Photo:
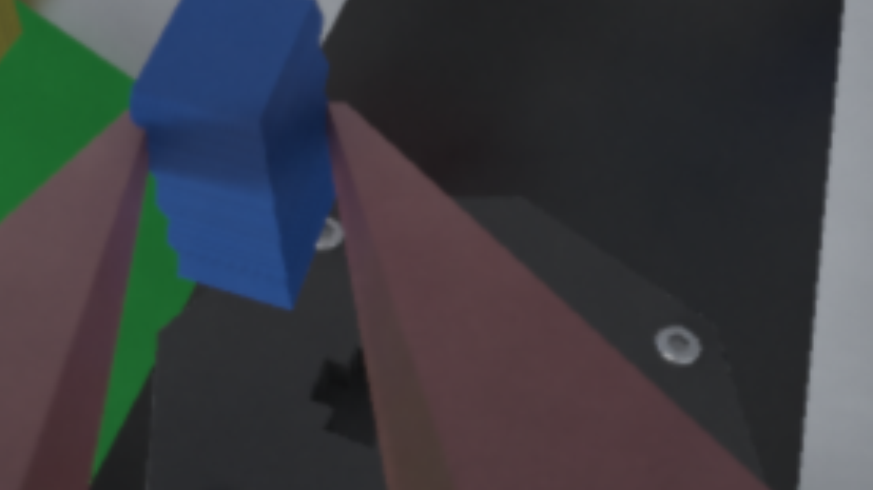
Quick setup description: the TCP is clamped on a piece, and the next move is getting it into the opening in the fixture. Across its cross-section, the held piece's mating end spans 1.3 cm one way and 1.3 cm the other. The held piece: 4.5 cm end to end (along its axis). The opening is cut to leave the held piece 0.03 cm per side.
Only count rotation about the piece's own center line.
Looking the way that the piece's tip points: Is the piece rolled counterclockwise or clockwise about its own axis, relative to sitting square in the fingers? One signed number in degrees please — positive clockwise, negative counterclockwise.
21
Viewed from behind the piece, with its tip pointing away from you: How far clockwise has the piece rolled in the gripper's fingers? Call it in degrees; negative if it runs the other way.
21
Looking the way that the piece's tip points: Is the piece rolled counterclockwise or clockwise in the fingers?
Clockwise
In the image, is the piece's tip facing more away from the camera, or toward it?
Away
